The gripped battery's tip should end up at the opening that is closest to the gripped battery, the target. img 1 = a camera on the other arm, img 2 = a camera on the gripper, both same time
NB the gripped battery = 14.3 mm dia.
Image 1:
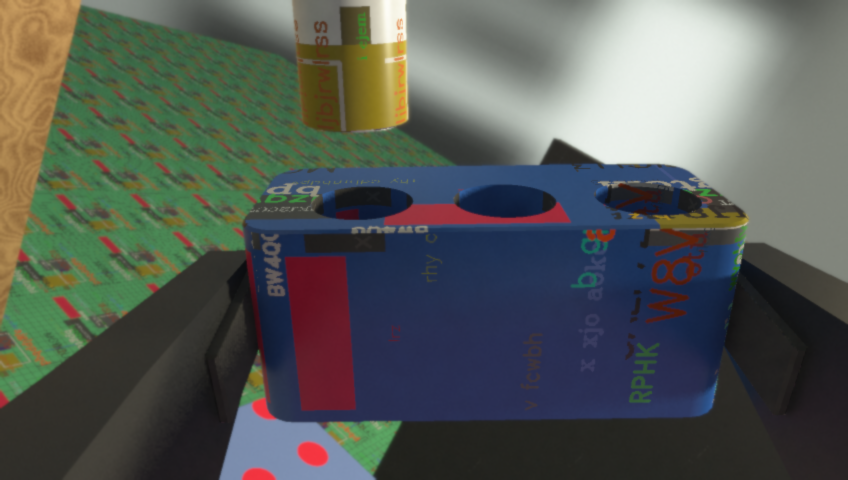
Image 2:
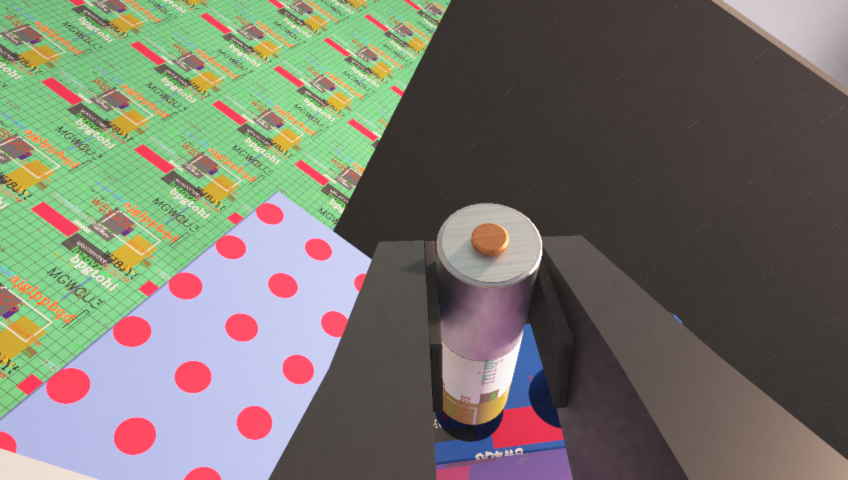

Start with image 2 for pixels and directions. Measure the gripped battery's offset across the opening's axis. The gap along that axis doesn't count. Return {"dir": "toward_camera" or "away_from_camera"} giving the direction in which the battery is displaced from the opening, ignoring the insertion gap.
{"dir": "toward_camera"}
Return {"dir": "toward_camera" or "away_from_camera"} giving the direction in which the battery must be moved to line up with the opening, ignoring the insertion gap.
{"dir": "away_from_camera"}
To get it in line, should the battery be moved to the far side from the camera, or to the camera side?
To the far side from the camera, 1.0 mm.
